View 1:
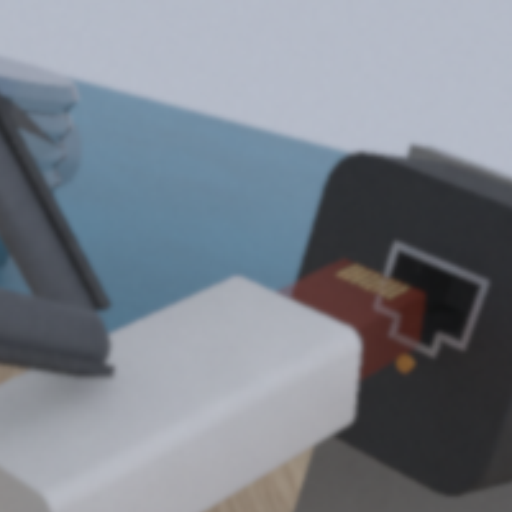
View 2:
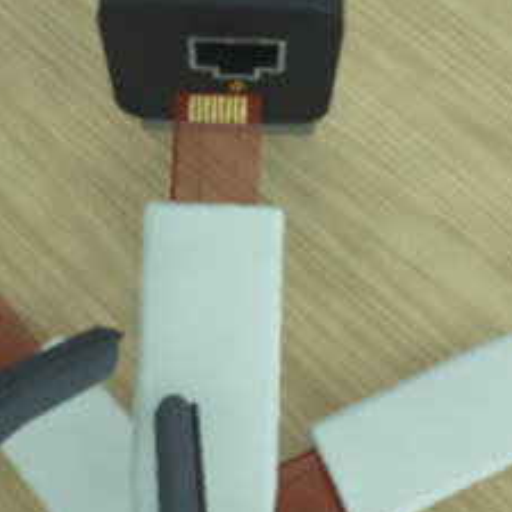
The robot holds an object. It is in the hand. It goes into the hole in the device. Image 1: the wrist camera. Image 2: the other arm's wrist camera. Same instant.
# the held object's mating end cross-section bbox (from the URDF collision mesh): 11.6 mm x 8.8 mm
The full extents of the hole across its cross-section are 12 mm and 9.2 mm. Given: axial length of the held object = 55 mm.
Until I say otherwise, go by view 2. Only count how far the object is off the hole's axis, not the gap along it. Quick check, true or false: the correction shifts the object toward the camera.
True

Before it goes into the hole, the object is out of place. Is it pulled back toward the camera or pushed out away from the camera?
Pushed out

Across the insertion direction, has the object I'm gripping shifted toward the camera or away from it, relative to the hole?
It has shifted away from the camera.

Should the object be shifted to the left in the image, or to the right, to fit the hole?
It should be shifted to the right.

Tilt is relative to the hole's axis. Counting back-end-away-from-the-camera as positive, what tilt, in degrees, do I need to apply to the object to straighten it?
-19.4 degrees

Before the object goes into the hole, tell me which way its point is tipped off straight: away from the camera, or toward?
Toward

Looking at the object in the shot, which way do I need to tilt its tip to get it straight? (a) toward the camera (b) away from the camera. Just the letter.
b
